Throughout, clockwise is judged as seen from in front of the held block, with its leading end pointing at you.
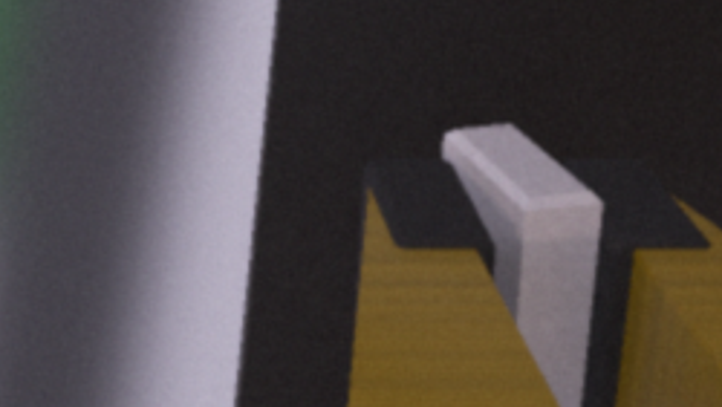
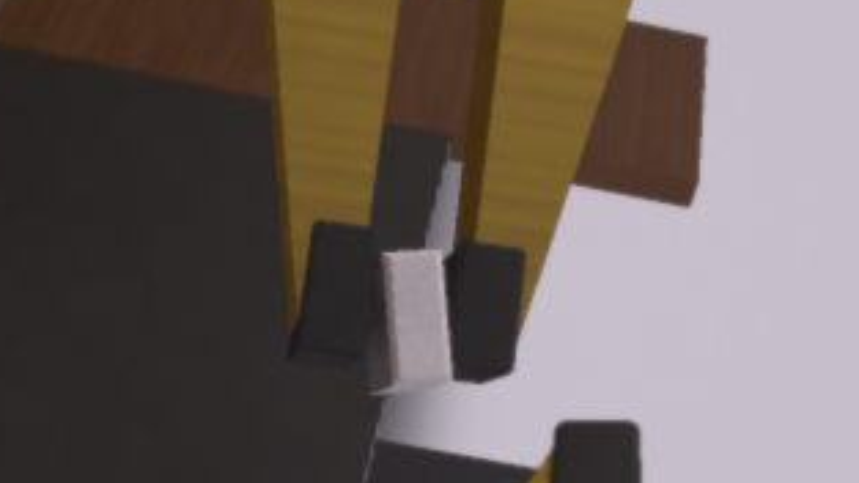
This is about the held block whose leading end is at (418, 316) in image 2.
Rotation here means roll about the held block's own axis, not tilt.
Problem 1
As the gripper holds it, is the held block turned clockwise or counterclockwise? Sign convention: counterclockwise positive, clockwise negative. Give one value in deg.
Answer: 12
